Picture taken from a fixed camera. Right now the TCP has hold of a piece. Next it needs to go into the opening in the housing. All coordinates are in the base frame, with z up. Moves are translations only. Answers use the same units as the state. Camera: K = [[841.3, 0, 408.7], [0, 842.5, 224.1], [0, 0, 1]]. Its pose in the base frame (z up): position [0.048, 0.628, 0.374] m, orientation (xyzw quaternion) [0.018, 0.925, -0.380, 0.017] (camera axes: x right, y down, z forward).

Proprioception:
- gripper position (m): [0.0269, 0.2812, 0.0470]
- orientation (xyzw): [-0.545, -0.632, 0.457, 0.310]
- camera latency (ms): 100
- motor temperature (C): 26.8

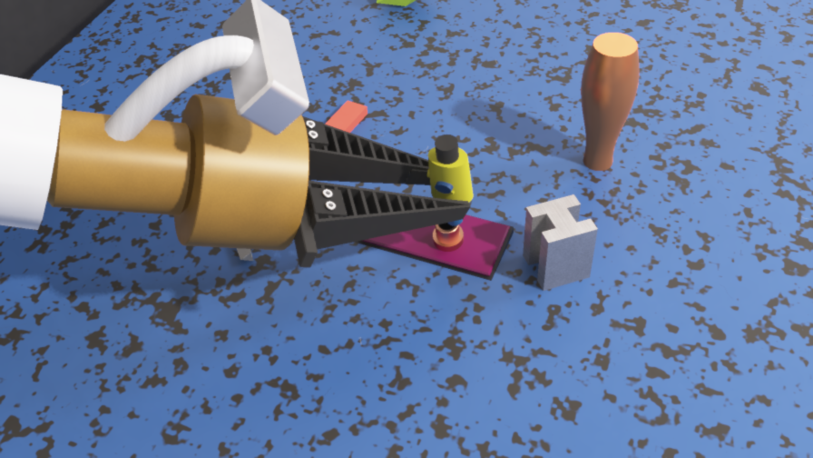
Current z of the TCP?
0.0470

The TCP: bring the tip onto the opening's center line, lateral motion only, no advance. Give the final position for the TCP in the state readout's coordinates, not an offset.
[0.0319, 0.2798, 0.0469]
